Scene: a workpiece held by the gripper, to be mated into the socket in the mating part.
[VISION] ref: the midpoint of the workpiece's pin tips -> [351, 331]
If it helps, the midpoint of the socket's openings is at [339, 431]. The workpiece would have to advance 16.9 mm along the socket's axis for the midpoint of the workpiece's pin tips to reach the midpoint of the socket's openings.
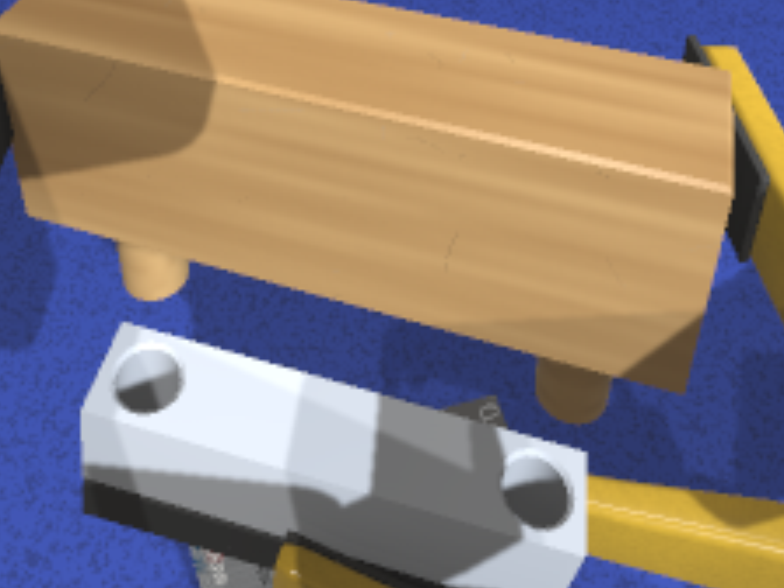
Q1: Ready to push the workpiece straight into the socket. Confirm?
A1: No. Swing the workpiece's back end 9 degrees right and 2 degrees toward the camera, pivoting on its leading end. Turn it 6 degrees counterclockwise, as seen from its back end. Move the workpiece 1 mm right and 1 mm toward the camera. Then guide it straight in.
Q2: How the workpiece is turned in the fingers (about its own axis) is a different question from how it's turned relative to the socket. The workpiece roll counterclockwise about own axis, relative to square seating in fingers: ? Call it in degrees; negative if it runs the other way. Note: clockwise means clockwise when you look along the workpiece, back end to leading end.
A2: -19
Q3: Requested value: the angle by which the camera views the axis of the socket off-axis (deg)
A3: 29
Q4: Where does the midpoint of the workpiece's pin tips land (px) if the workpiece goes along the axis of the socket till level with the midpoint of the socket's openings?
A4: [331, 421]
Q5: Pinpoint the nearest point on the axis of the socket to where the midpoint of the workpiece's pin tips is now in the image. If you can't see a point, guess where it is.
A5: [360, 342]
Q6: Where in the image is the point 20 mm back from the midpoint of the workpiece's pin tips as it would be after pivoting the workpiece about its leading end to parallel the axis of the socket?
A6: [381, 203]
